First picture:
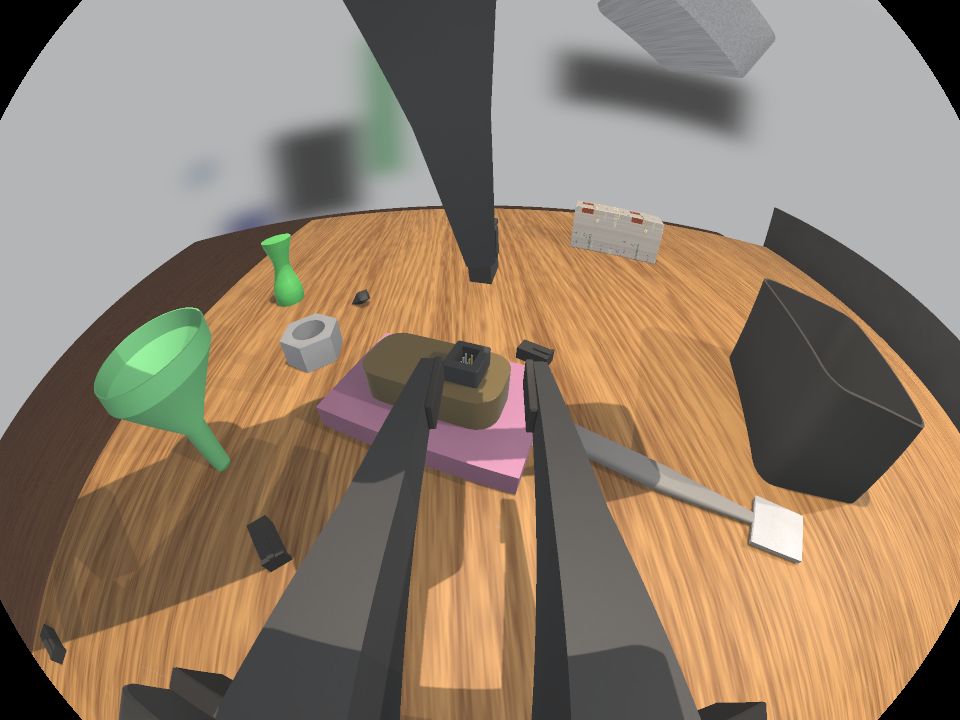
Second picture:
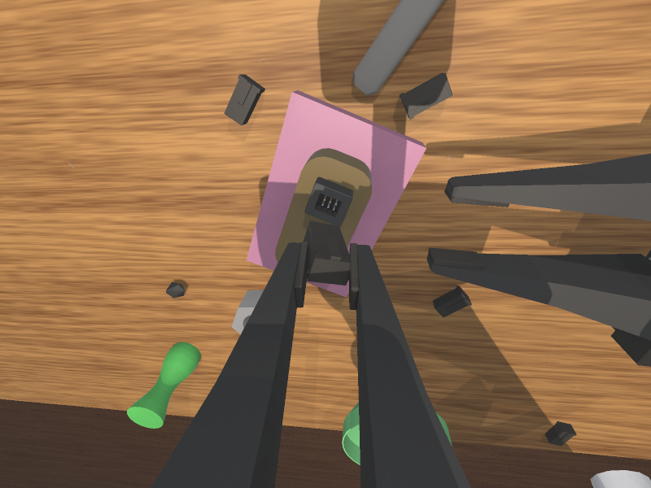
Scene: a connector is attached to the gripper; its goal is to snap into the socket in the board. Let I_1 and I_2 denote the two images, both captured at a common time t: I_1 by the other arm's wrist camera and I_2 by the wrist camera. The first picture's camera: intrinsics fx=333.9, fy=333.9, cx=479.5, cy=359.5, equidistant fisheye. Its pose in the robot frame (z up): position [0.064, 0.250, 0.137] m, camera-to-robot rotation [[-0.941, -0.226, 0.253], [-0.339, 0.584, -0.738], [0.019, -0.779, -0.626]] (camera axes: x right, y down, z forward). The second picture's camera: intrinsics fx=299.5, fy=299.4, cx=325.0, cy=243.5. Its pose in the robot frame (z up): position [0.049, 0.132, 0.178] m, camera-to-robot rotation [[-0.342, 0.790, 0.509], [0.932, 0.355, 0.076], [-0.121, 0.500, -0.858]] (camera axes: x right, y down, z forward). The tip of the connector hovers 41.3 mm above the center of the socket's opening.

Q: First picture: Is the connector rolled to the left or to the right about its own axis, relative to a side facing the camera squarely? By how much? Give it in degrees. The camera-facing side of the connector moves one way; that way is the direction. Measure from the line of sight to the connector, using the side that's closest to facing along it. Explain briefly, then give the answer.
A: Across its leading end, its midline runs from (473, 273) to (495, 275)
Square to the camera, that would run from (473, 275) to (495, 273)
So it's rolled about 18° to the left
So: Left, 18°

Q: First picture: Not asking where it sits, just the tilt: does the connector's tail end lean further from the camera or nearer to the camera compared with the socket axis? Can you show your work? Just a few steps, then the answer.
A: If it were straight, the connector would be seen about 66° from end-on
It's seen about 50° from end-on
Its tail end leans 66 - 50 = 16° nearer to the camera, so its leading end points further from the camera
So: Nearer

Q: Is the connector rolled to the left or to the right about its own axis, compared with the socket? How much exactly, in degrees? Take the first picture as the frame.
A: Right, 4°

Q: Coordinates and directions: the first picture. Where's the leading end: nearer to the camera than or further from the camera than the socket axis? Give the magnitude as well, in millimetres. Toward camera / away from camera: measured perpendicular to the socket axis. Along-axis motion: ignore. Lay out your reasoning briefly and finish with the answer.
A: The first picture: leading end at (484, 274), socket at (467, 355)
The second picture: leading end at (321, 232), socket at (327, 205)
Let g be the gap along the axis, d the offset away from the first picture's camera, and s the offset to the right in the first picture
s ≈ 6.8 mm
In the first picture it looks 31.1 mm out along the axis: 0.79 g + 0.61 d - 0.02 s = 31.1
In the second picture it looks 0.4 mm across the axis (right is positive): -0.97 d - 0.26 s = 0.4
Solving: g = 41.3 mm, d = -2.2 mm
So: Nearer, 2.2 mm

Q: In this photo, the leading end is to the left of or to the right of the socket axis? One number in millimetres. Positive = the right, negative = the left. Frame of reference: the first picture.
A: +6.8

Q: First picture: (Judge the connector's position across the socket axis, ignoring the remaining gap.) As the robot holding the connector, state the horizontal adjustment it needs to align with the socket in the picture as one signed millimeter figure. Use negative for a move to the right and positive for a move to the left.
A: +6.8 mm

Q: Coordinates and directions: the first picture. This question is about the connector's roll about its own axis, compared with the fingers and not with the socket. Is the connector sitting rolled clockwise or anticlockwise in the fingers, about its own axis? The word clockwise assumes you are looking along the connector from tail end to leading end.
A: Clockwise
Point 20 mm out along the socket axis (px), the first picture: (466, 317)
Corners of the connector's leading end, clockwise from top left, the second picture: (309, 220), (339, 225), (332, 244), (303, 240)
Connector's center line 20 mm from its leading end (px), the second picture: (330, 268)
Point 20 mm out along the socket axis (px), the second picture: (322, 223)
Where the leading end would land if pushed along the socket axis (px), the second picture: (332, 192)
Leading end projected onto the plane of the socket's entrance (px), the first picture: (482, 358)

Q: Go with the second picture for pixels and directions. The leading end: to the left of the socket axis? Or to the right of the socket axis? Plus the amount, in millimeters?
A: Right, 0.4 mm
